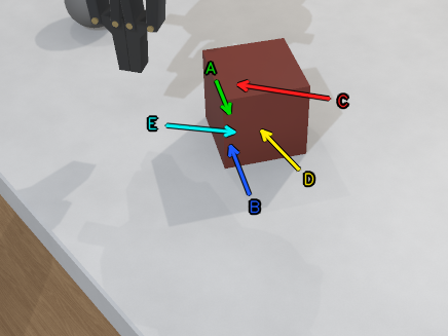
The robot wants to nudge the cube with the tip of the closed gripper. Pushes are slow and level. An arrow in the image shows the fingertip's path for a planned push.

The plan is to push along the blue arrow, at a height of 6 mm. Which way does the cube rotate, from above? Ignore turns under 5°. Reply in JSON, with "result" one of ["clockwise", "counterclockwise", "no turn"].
{"result": "clockwise"}
